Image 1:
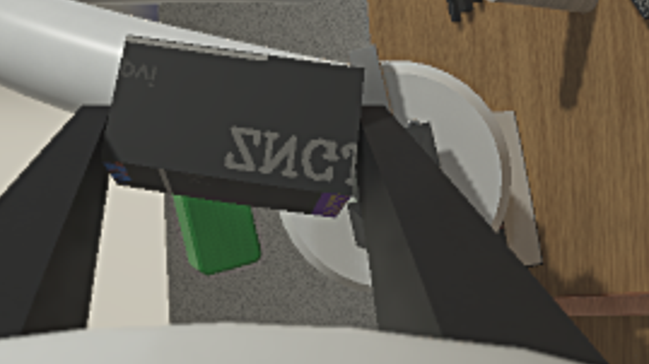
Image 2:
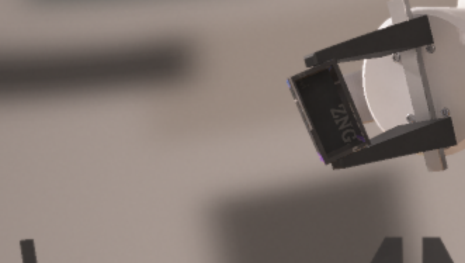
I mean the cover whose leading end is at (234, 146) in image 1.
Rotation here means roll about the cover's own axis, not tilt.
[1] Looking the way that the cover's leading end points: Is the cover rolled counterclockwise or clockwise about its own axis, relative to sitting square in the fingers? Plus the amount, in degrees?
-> 9 degrees clockwise
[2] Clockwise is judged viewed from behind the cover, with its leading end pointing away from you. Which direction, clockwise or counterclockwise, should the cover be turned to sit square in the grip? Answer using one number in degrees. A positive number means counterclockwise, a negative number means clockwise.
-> 9
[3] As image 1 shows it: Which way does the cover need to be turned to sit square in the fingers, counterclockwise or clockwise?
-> counterclockwise
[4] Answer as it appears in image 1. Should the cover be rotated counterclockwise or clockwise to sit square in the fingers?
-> counterclockwise
